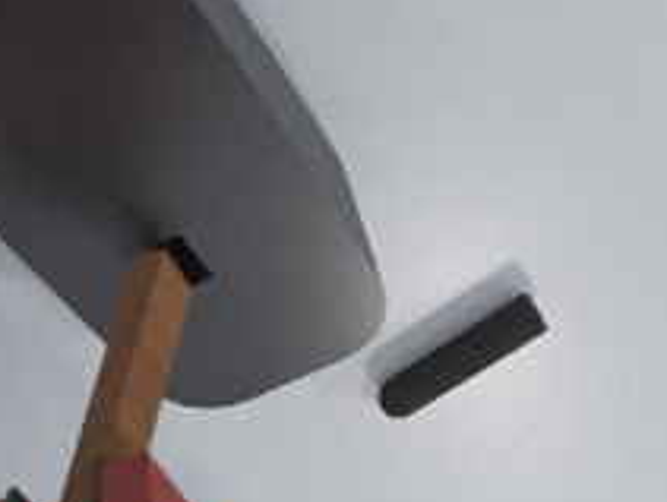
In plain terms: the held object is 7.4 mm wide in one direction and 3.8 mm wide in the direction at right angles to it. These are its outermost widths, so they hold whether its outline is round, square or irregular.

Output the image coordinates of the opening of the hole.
(180, 263)
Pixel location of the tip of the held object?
(163, 271)
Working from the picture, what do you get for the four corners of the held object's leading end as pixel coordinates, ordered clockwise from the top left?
(134, 253), (164, 249), (191, 289), (162, 292)
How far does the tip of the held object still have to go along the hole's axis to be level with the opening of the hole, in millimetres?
2.0 mm
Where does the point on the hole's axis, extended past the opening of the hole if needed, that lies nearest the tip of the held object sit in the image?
(182, 275)
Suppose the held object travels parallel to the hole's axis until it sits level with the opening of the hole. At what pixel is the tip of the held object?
(162, 260)
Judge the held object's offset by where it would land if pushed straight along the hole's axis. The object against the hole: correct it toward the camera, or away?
away
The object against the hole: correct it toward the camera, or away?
away
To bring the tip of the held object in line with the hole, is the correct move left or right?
Right
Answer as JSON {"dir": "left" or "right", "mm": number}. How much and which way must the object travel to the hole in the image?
{"dir": "right", "mm": 2.1}
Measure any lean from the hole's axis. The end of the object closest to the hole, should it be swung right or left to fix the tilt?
It should be swung left.
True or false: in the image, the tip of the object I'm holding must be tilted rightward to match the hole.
False
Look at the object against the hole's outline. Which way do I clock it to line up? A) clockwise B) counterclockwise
B
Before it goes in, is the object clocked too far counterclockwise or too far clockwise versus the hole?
clockwise
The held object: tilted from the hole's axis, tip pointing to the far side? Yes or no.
No
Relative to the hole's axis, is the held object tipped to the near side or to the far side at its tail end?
Far side
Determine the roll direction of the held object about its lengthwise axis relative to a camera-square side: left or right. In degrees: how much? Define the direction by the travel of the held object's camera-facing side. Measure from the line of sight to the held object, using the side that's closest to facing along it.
Left, 35 deg
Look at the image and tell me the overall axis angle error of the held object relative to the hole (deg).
20 deg
